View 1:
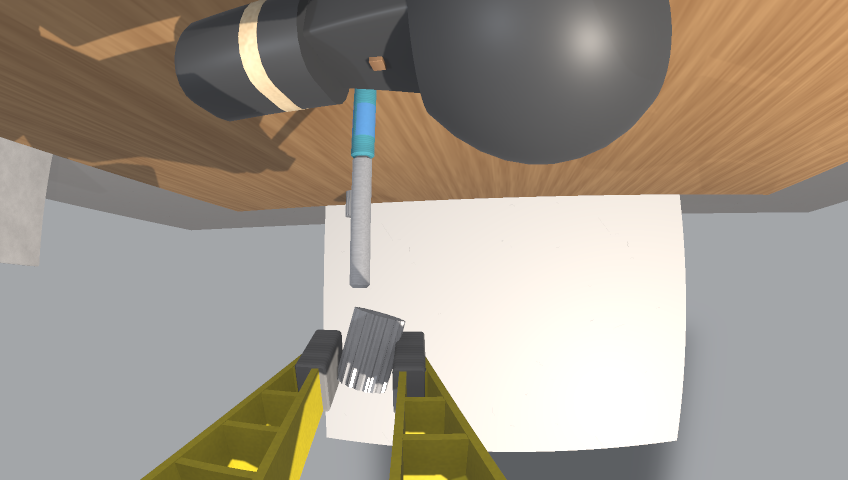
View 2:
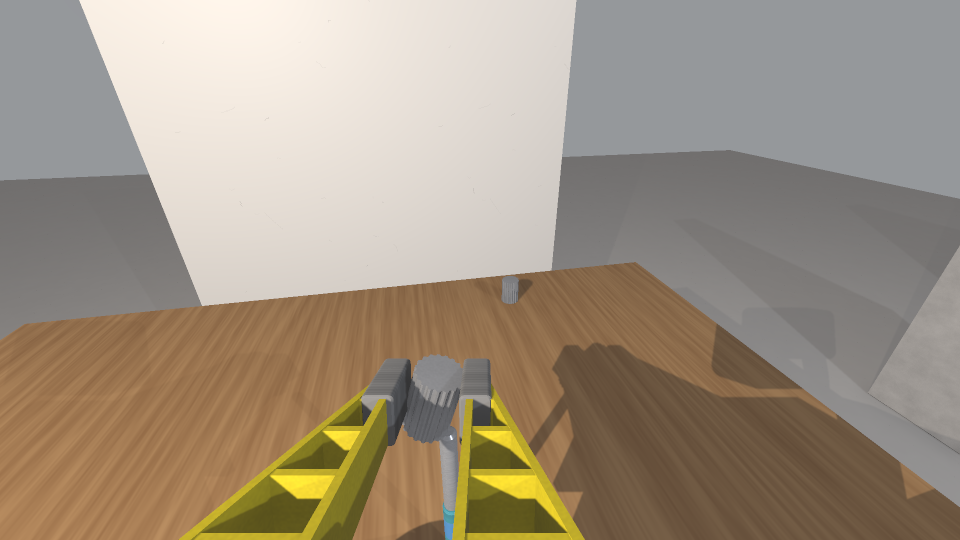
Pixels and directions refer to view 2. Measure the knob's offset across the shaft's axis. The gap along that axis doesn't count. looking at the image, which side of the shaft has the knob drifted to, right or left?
left

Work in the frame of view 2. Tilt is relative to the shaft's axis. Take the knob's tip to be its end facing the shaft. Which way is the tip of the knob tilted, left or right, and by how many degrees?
Left, 15 degrees

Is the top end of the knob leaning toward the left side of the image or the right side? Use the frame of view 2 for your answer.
Right side

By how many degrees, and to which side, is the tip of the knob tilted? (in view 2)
15° to the left

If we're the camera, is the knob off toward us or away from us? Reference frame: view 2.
toward us

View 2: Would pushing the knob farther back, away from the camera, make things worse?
No

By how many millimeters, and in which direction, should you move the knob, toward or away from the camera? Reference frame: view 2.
1.7 mm away from the camera

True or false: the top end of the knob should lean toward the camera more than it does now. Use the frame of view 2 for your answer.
False

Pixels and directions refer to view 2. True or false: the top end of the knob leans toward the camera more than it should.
True

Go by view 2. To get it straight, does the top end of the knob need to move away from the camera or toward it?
Away
